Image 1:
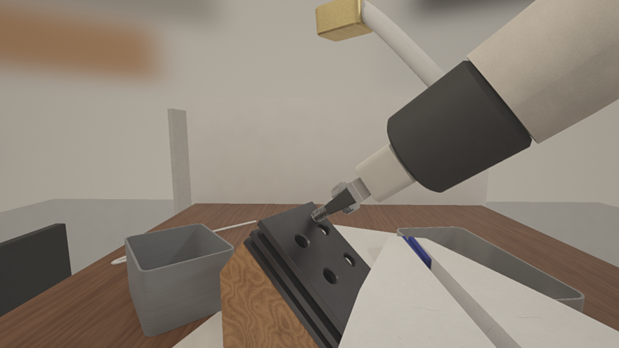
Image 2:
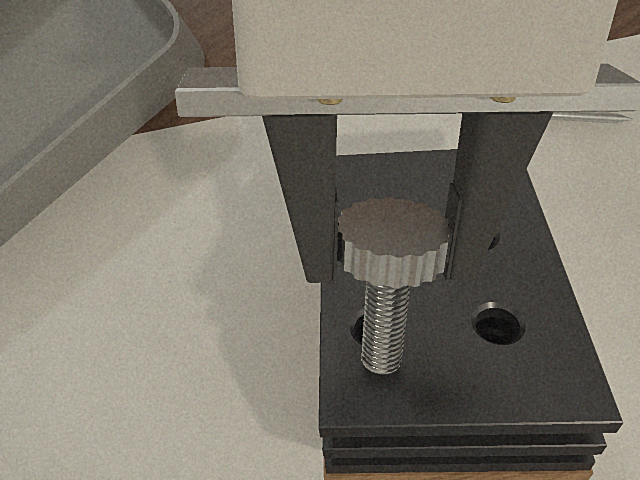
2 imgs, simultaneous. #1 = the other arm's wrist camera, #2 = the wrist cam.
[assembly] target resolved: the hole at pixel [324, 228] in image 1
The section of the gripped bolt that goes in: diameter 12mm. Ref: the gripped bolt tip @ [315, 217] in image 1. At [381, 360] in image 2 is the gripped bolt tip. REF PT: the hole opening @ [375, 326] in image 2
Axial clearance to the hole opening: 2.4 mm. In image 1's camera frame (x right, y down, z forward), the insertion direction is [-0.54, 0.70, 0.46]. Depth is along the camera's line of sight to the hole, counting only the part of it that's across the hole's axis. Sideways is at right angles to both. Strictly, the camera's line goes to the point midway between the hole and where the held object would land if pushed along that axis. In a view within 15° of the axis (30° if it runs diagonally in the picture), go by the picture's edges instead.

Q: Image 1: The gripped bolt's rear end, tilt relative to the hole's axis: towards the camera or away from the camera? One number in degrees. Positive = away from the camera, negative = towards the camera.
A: -7
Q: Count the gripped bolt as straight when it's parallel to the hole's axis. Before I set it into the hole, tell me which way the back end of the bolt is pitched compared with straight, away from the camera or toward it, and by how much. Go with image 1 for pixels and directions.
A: Toward the camera by 7°
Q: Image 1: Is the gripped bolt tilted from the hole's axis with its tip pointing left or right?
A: left
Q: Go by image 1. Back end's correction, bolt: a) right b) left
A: b
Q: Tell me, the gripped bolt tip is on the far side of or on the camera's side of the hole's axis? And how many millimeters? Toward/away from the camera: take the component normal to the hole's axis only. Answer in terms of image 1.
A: far side, 2.0 mm
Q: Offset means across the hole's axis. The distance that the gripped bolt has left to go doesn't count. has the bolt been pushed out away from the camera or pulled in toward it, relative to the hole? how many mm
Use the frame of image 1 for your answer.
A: pushed out away from the camera, 2.0 mm
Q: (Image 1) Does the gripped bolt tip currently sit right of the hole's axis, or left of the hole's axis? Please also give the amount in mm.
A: left, 13.6 mm
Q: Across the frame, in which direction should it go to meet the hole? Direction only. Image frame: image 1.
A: right
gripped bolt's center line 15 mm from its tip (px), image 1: [326, 210]
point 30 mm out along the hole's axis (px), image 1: [342, 209]
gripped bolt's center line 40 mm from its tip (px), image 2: [391, 246]
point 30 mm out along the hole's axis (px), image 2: [375, 263]
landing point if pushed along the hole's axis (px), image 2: [381, 364]
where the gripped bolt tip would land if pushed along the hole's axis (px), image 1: [314, 218]
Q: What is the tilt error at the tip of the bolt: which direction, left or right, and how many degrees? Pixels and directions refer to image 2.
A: Left, 3°
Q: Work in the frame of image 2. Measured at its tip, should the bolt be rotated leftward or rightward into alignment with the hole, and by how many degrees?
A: Rightward, 3°
